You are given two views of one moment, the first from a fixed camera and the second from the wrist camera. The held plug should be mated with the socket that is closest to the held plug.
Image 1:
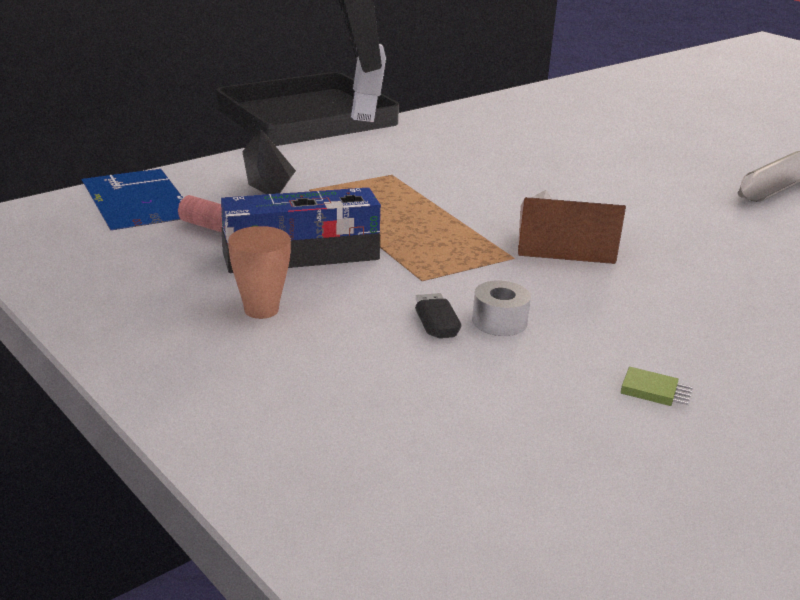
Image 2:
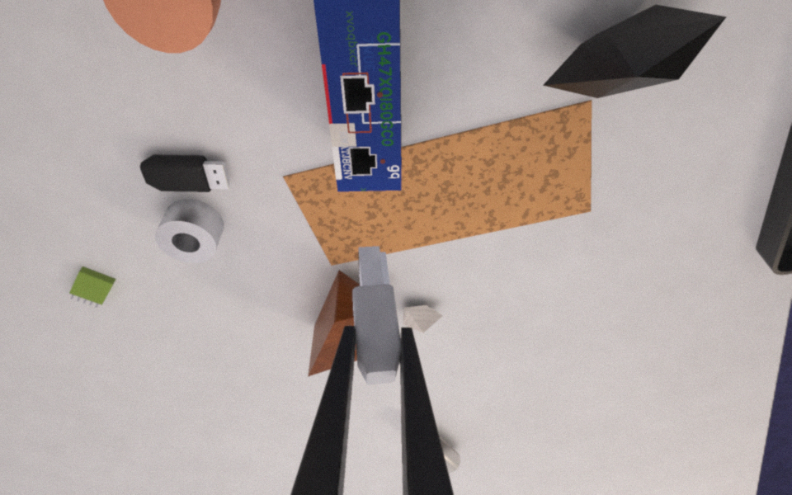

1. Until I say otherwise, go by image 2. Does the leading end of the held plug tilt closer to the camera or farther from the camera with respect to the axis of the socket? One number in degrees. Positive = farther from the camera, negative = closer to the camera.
-8.3
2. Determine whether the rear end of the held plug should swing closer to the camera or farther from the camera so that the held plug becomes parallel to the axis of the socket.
Closer
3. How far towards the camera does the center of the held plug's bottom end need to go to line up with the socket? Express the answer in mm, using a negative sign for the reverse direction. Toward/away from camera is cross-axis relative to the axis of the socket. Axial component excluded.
5.6
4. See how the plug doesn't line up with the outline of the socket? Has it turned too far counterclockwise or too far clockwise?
clockwise
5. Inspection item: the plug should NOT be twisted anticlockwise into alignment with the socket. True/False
False
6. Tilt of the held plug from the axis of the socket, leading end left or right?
Left
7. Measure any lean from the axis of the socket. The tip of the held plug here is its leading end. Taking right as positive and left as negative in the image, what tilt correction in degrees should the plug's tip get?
6.6°
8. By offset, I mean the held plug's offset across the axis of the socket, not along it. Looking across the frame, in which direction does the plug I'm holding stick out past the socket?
To the right.
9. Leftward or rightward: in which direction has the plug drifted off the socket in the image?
Rightward
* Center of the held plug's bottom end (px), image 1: (362, 119)
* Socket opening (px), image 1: (351, 199)
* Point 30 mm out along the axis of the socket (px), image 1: (352, 149)
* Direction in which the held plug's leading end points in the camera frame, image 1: [-0.16, 0.92, 0.36]
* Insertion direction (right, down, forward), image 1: [-0.04, 0.87, 0.49]
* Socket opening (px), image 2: (360, 161)
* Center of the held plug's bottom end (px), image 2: (368, 256)
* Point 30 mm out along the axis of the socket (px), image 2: (357, 211)
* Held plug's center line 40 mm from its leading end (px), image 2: (380, 372)
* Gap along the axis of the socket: 45.9 mm
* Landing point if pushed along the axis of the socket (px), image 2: (371, 174)
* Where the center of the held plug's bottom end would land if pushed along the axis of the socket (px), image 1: (360, 196)
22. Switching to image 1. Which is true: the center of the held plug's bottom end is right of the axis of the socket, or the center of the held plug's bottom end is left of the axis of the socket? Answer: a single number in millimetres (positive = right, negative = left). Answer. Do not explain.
4.8
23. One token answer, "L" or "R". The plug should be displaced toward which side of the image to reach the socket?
L
